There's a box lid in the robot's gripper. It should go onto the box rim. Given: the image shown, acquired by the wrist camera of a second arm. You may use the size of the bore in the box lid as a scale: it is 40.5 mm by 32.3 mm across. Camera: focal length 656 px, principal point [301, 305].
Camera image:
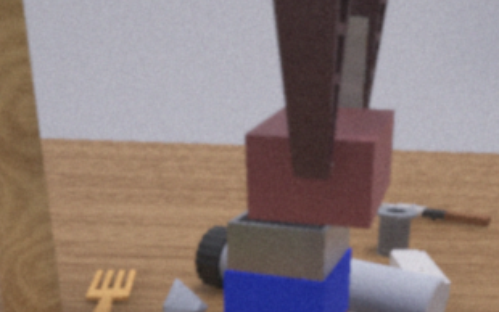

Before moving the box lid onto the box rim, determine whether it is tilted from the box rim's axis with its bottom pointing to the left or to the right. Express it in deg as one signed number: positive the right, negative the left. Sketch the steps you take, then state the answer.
Bottom at [324, 200]
10 mm back along its center line: [324, 167]
If it were straight, that would be at [325, 166]
The difference has a component of 1.1 px to the left
At about 3.4 px/mm, that's 1.1 / 3.4 = 0.3 mm
Its rear end leans asin(0.3 / 10) = 2° that way, so its bottom points to the right
Answer: 2
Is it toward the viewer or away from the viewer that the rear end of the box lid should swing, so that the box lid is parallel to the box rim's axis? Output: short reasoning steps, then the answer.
If it were straight, the box lid would be seen about 78° from end-on
It's seen about 72° from end-on
Its rear end leans 78 - 72 = 6° toward the viewer, so its bottom points away from the viewer
Answer: away
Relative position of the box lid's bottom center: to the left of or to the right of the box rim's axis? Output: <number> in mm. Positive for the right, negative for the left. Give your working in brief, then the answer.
Bottom at [324, 200], box rim at [293, 213]
Gap along the axis ≈ 7.4 mm
Pushed straight on, it lands at [323, 224]
Its miss has a component of 30.0 px to the right
Scale that way ≈ 3.19 px/mm
Offset = 30.0 / 3.19 = 9.4 mm
Answer: 9.4
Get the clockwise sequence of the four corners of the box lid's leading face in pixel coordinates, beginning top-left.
[287, 176], [390, 184], [370, 229], [247, 218]
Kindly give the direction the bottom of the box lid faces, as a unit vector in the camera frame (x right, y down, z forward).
[0.00, 0.89, 0.46]
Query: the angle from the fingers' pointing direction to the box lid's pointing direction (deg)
6°
